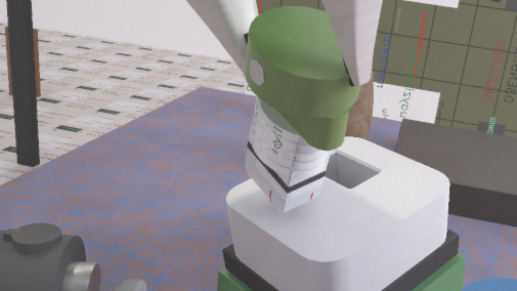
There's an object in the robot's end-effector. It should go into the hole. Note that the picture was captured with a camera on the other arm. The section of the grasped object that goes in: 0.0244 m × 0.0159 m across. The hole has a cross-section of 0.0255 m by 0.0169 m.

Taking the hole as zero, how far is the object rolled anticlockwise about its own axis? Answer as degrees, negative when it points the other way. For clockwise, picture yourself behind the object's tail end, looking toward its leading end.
-3

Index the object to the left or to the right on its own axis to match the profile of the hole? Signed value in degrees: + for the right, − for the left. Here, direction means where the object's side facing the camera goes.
3

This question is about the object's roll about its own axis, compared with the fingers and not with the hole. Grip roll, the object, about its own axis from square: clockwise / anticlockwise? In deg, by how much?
clockwise, 4°

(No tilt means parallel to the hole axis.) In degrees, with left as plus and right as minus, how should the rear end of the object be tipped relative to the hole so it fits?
+13°

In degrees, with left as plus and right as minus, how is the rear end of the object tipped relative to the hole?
-13°

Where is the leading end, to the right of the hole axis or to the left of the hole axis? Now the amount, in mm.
left, 25 mm

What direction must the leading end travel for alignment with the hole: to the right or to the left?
right

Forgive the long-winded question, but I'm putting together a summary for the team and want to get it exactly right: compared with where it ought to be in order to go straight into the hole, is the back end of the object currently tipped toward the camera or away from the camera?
Toward

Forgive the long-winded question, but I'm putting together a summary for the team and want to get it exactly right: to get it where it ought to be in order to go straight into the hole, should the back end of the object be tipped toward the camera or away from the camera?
Away

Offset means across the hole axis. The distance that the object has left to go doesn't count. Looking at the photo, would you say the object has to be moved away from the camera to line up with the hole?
Yes

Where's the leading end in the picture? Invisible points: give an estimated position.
(280, 187)

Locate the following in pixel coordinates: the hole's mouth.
(342, 167)

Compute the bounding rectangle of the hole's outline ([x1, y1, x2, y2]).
[306, 150, 380, 187]

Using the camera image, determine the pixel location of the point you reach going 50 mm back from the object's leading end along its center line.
(302, 78)

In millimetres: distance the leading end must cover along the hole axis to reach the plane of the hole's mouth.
7 mm

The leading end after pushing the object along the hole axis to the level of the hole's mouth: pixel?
(281, 202)

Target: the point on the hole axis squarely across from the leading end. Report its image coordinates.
(342, 153)

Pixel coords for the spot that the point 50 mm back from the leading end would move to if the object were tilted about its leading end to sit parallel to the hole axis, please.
(265, 55)
